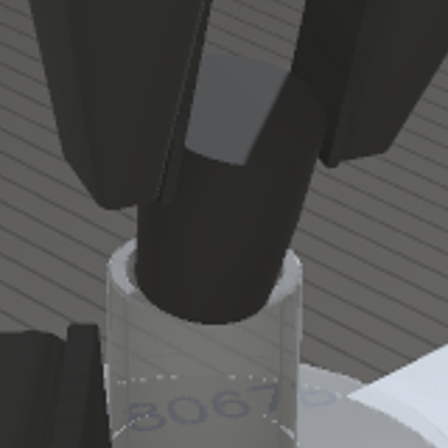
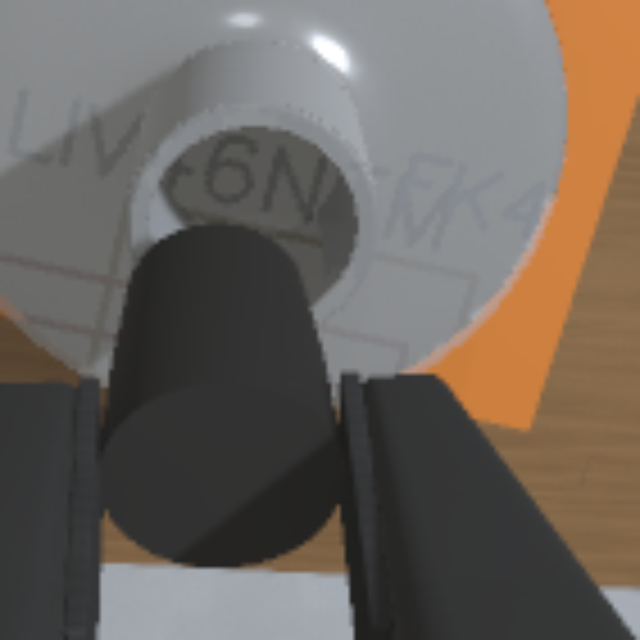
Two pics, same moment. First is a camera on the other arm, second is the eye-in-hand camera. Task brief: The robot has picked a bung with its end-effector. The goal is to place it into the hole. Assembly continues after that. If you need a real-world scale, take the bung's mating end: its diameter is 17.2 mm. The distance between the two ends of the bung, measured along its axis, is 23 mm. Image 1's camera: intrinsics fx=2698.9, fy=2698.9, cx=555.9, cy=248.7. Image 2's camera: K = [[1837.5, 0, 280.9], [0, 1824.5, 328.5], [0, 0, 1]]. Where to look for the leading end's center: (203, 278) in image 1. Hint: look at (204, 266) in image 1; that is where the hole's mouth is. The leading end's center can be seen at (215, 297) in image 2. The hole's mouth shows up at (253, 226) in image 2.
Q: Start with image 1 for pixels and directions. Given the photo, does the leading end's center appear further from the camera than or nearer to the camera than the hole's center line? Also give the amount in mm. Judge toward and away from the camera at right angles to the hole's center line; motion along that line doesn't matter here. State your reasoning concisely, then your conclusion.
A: Image 1: leading end at (203, 278), hole at (204, 266)
Image 2: leading end at (215, 297), hole at (253, 226)
Let g be the gap along the axis, d the offset away from image 1's camera, and s the offset to the right in image 1
s ≈ -0.1 mm
In image 1 it looks -1.2 mm out along the axis: 0.88 g + 0.48 d = -1.2
In image 2 it looks 5.8 mm out along the axis: 0.31 g - 0.82 d + 0.48 s = 5.8
Solving: g = 2.1 mm, d = -6.3 mm
So: nearer, 6.3 mm
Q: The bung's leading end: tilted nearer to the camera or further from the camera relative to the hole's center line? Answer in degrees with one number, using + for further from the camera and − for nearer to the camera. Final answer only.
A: 12
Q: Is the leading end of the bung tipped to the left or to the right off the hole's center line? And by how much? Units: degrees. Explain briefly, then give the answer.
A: Leading end at (203, 278)
20 mm back along its center line: (233, 133)
If it were straight, that would be at (204, 109)
The difference has a component of 28.9 px to the right
At about 9.73 px/mm, that's 28.9 / 9.73 = 3.0 mm
Its rear end leans asin(3.0 / 20) = 9° that way, so its leading end points to the left
So: left, 9°
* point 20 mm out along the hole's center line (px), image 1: (205, 101)
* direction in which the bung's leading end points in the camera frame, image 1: [-0.23, 0.75, 0.62]
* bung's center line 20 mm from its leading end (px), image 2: (221, 450)
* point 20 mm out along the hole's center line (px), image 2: (255, 311)
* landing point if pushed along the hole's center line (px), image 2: (215, 288)
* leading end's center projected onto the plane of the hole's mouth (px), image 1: (203, 295)
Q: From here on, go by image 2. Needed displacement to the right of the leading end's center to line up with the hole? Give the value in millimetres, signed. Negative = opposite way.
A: 3.1
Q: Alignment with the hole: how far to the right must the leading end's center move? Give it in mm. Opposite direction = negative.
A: 3.1
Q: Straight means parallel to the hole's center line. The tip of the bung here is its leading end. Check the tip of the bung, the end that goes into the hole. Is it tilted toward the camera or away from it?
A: Toward the camera
